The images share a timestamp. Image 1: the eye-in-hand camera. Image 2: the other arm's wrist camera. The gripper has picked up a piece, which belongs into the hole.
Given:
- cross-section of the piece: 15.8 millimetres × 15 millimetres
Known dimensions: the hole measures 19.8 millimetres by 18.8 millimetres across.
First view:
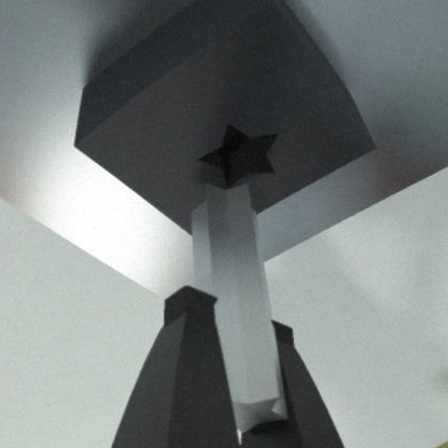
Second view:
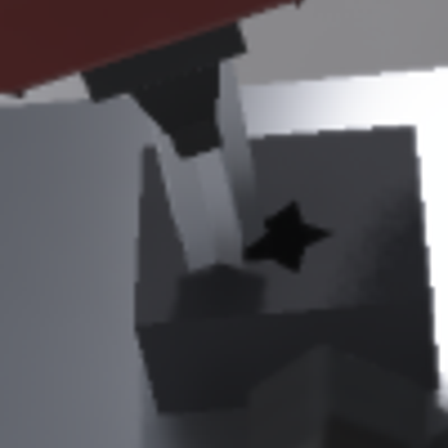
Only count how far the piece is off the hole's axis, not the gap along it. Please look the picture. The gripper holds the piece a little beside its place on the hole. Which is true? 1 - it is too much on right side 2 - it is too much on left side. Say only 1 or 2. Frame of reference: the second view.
2
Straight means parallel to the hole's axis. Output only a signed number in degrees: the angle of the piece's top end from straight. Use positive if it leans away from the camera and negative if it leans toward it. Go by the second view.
3
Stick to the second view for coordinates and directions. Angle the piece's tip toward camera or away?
away
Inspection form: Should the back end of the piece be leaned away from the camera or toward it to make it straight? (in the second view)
The back end should be leaned 3° toward the camera.
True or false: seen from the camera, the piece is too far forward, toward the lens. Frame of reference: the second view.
True
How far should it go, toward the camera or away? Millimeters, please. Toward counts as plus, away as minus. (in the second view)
-4.5 mm
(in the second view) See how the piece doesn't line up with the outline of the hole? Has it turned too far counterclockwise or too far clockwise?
counterclockwise
